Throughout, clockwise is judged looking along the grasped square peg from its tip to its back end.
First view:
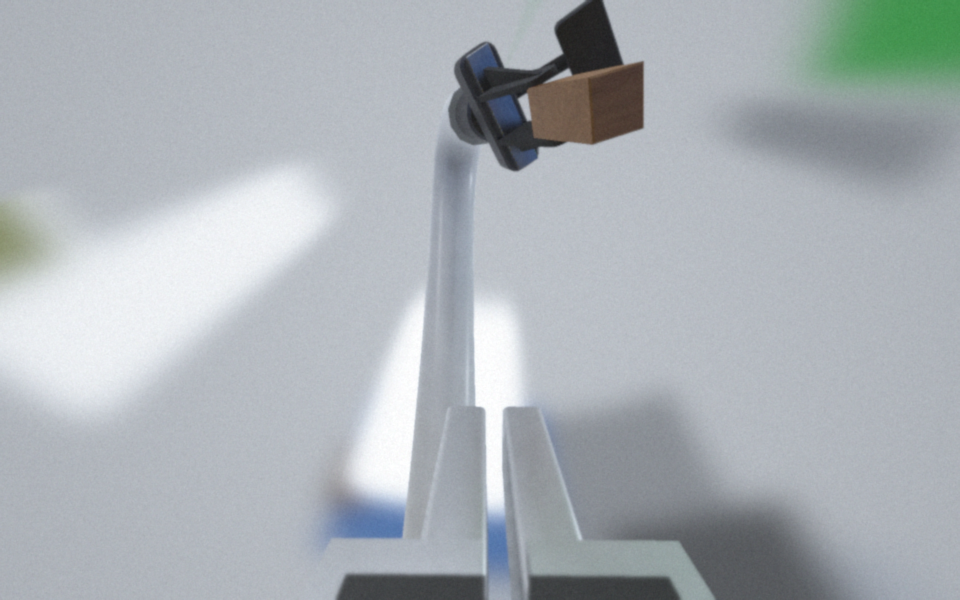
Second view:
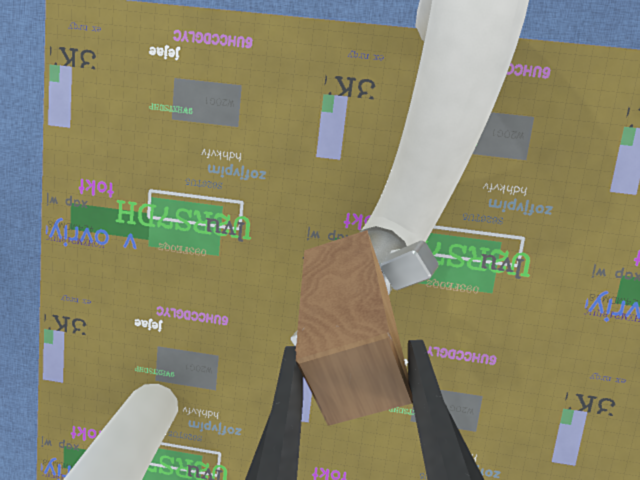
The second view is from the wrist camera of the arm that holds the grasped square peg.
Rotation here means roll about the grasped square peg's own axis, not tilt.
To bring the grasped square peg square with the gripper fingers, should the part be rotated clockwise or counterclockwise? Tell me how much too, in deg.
counterclockwise, 16°
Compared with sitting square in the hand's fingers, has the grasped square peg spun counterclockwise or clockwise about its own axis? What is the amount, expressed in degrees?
clockwise, 16°
